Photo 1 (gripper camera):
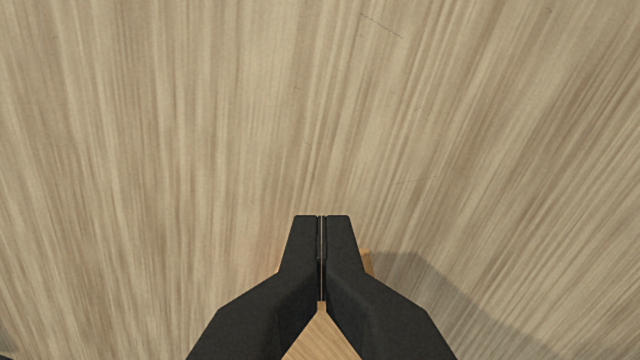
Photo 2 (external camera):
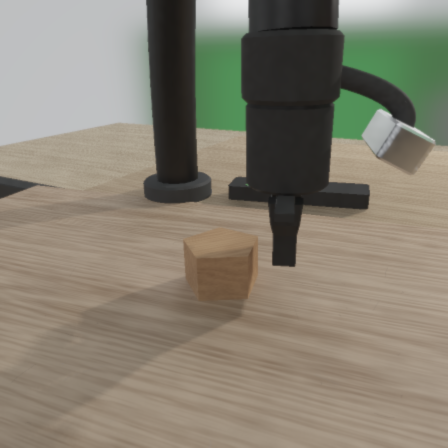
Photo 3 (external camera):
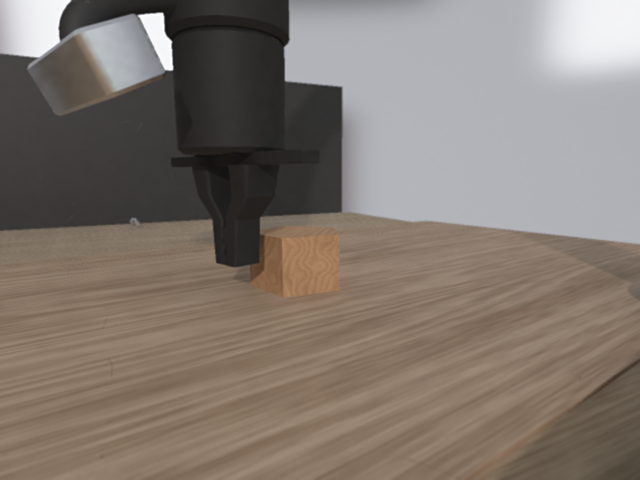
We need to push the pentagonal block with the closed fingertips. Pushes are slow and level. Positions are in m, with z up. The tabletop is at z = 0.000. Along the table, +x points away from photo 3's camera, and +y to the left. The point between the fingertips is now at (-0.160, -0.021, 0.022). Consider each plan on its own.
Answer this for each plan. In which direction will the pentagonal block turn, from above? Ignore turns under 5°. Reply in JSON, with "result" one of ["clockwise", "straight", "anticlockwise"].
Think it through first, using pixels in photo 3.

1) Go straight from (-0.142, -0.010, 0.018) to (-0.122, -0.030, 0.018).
Center of mass: (297, 257)
Path: (226, 264) to (261, 257)
Looking along the push, its line passes 0.018 m left of the center of mass.
Pushing on the left turns it clockwise.
Answer: {"result": "clockwise"}

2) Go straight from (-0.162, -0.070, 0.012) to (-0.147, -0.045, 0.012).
Center of mass: (297, 257)
Path: (323, 281) to (281, 275)
Looking along the push, its line passes 0.024 m left of the center of mass.
Pushing on the left turns it clockwise.
Answer: {"result": "clockwise"}

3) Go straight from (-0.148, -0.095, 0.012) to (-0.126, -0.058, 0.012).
Center of mass: (297, 257)
Path: (364, 274) to (304, 267)
The line of the push goes through the center of mass.
That leaves almost no lever to turn it.
Answer: {"result": "straight"}

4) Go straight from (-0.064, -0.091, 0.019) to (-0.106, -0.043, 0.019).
Center of mass: (297, 257)
Path: (348, 240) to (283, 250)
Looking along the push, its line passes 0.021 m right of the center of mass.
Pushing on the right turns it counterclockwise.
Answer: {"result": "anticlockwise"}

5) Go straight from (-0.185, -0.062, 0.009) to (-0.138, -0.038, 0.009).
Center of mass: (297, 257)
Path: (308, 298) to (271, 276)
Looking along the push, its line passes 0.021 m left of the center of mass.
Pushing on the left turns it clockwise.
Answer: {"result": "clockwise"}
